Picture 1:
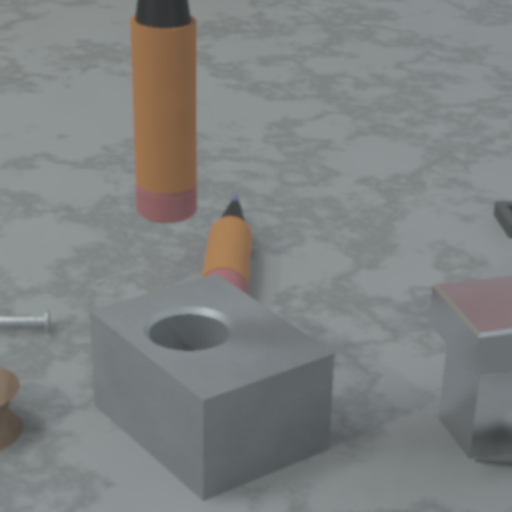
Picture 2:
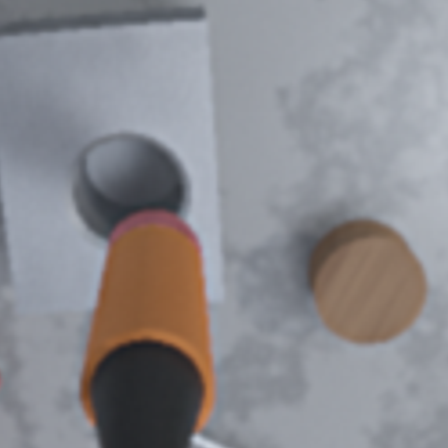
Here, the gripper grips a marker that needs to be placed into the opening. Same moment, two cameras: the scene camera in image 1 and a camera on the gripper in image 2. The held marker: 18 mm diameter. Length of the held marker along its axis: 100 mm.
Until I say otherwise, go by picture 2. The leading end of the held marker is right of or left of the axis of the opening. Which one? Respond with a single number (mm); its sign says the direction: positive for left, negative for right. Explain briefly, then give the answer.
Leading end at [154, 256], opening at [127, 194]
Gap along the axis ≈ 41.8 mm
Pushed straight in, it lands at [159, 194]
Its miss has a component of 32.0 px right
Scale that way ≈ 4.41 px/mm
Offset = 32.0 / 4.41 = 7.3 mm
So: -7.3
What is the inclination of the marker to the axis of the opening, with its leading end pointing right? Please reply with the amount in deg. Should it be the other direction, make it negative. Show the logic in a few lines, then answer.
Leading end at [154, 256]
50 mm back along its center line: [148, 368]
If it were straight, that would be at [144, 376]
The difference has a component of 3.0 px right
At about 7.19 px/mm, that's 3.0 / 7.19 = 0.4 mm
Its back end leans asin(0.4 / 50) = 0° that way
So: 0
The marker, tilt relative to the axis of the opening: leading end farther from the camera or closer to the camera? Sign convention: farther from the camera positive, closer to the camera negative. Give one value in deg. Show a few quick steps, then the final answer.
If it were straight, the marker would be seen about 20° from end-on
It's seen about 18° from end-on
Its back end leans 20 - 18 = 2° closer to the camera, so its leading end points farther from the camera
So: 2
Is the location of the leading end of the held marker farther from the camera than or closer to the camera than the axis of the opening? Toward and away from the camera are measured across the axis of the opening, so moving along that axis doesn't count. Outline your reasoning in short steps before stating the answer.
Picture 2: leading end at [154, 256], opening at [127, 194]
Picture 1: leading end at [166, 211], opening at [189, 328]
Let g be the gap along the axis, d the offset away from picture 2's camera, and s the offset to the right in picture 2
s ≈ 7.3 mm
In picture 2 it looks 10.2 mm out along the axis: 0.28 g + 0.96 d - 0.06 s = 10.2
In picture 1 it looks 34.8 mm out along the axis: 0.87 g + 0.45 d - 0.17 s = 34.8
Solving: g = 42.0 mm, d = -1.2 mm
So: Closer
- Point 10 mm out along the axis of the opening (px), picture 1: [189, 300]
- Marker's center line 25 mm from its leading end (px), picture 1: [165, 132]
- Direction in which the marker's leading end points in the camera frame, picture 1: [-0.06, 0.83, 0.55]
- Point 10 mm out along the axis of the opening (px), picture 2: [125, 207]
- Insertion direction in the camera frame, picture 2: [0.00, -0.37, 0.93]
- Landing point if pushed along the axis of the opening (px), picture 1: [169, 333]
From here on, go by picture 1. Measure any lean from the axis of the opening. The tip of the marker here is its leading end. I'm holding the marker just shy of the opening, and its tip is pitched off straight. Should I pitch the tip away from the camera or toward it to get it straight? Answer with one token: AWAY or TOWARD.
TOWARD
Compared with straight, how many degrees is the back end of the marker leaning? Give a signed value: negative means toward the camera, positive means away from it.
-2°
